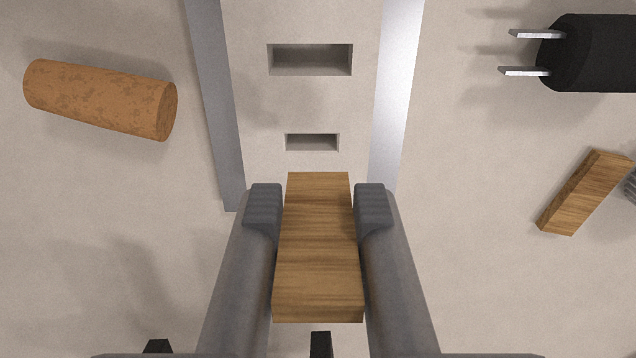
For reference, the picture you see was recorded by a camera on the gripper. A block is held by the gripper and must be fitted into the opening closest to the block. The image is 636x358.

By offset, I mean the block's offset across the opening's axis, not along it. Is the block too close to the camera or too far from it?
Too close

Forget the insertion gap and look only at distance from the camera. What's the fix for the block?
Move it away from the camera.

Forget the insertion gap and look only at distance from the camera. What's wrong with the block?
Too close to the camera.

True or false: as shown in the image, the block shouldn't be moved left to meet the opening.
False
